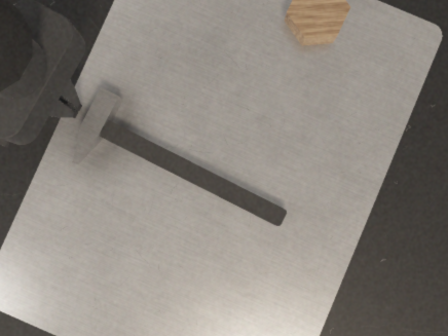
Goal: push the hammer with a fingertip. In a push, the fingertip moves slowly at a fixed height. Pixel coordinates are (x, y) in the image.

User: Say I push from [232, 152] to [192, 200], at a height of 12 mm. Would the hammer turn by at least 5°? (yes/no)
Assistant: yes
